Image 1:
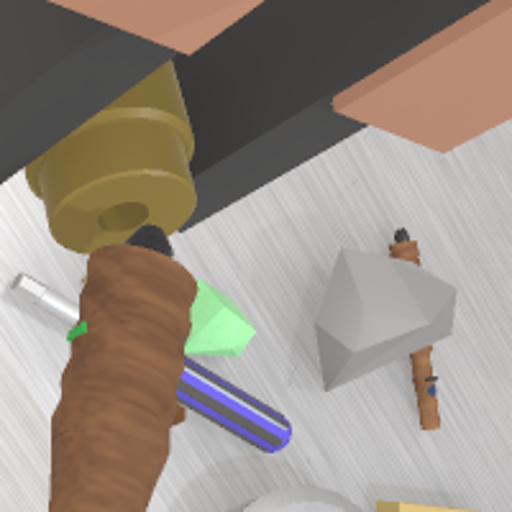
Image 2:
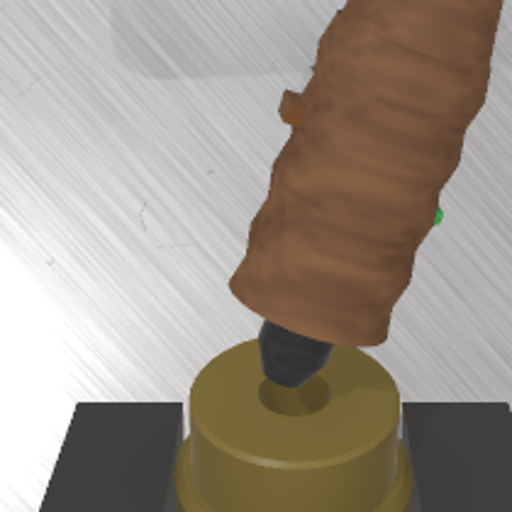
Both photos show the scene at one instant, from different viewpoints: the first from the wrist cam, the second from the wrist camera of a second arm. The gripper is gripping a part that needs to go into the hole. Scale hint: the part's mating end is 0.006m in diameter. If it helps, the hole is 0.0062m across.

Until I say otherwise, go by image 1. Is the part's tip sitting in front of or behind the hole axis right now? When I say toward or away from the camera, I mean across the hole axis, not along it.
In front
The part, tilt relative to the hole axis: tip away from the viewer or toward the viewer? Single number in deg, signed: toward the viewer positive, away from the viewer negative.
-8.2
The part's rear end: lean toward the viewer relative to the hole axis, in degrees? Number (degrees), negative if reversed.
8.2
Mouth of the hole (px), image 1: x=123, y=217
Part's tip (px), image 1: x=151, y=233
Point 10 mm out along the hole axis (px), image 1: x=141, y=289
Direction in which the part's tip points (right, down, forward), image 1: [0.22, -0.85, 0.48]
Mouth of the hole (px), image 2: x=294, y=392
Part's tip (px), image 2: x=282, y=376
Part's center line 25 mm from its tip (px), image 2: x=394, y=90
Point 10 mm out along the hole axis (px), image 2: x=296, y=291
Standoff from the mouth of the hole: 3.7 mm
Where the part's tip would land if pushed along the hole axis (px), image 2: x=281, y=412
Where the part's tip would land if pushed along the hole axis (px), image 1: x=144, y=207
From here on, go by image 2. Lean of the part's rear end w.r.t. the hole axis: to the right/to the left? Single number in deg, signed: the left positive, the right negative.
-19.3
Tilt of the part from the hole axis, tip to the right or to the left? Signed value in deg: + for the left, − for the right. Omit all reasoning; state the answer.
19.3
